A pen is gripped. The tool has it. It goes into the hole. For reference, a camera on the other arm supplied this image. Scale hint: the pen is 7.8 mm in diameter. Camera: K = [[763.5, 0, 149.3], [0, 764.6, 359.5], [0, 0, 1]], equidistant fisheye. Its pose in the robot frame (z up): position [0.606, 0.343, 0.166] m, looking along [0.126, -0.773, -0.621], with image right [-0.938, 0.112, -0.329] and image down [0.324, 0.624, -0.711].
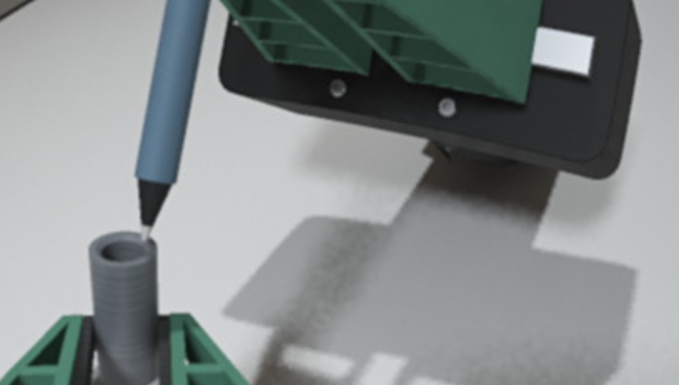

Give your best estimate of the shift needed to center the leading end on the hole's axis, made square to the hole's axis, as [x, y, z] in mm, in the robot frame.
[3.7, -1.1, 1.2]
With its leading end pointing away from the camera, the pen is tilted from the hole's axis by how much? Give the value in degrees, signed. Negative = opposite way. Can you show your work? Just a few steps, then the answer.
If it were straight, the pen would be seen about 60° from end-on
It's seen about 82° from end-on
Its tail end leans 82 - 60 = 22° further from the camera, so its leading end points nearer to the camera
So: -22
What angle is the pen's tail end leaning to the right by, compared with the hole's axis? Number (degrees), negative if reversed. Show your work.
Leading end at (144, 240)
30 mm back along its center line: (174, 76)
If it were straight, that would be at (139, 81)
The difference has a component of 37.7 px to the right
At about 5.94 px/mm, that's 37.7 / 5.94 = 6.3 mm
Its tail end leans asin(6.3 / 30) = 12° that way, so its leading end points to the left
So: 12
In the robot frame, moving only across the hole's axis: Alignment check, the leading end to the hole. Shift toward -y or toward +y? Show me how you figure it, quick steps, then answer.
Move to the right ≈ -3.9 mm, along [-0.95, 0.07, -0.31]
Move further from the camera ≈ 0.8 mm, along [-0.07, -1.00, -0.02]
y: -3.9 × 0.07 + 0.8 × -1.0 = -1.1 mm
So: -y
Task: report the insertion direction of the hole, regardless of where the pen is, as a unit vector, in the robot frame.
[0.31, 0.00, -0.95]
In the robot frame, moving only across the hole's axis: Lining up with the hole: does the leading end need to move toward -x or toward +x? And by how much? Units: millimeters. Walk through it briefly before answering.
Move to the right ≈ -3.9 mm, along [-0.95, 0.07, -0.31]
Move further from the camera ≈ 0.8 mm, along [-0.07, -1.00, -0.02]
x: -3.9 × -0.95 + 0.8 × -0.07 = 3.6 mm
So: +x, 3.6 mm
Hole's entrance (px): (122, 248)
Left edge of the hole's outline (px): (100, 249)
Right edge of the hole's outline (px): (145, 247)
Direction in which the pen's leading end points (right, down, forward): [-0.18, 0.94, 0.28]
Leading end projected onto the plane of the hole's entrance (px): (144, 249)
